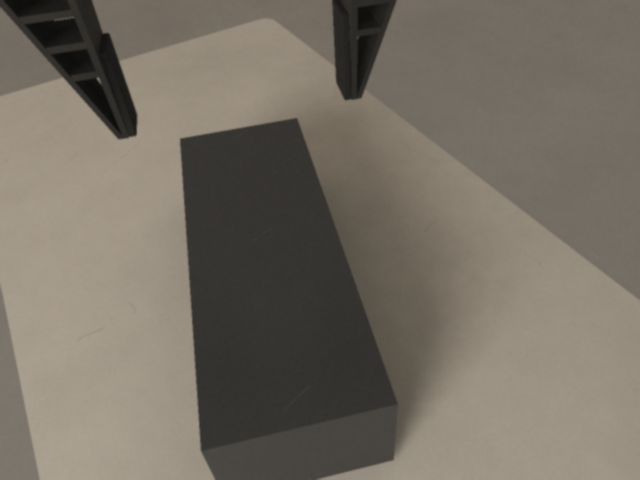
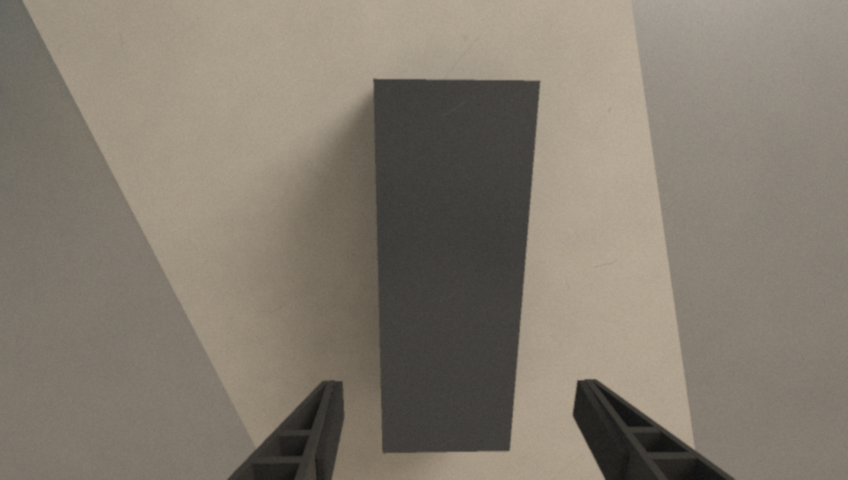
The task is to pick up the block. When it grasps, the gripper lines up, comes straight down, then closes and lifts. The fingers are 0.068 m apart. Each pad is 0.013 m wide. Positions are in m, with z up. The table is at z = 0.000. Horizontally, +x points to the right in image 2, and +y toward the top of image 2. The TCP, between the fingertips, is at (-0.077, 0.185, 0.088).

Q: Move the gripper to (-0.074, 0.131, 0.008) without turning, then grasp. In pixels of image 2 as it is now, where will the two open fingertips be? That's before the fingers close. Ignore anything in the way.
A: (376, 388) and (512, 387)

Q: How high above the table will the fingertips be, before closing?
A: 0.008 m

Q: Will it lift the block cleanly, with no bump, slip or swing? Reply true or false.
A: true

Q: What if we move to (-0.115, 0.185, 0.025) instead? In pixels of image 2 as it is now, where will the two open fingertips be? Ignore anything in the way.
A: (272, 306) and (433, 306)

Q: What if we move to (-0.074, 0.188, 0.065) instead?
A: (361, 349) and (560, 348)

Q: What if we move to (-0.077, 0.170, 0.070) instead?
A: (353, 403) and (552, 402)
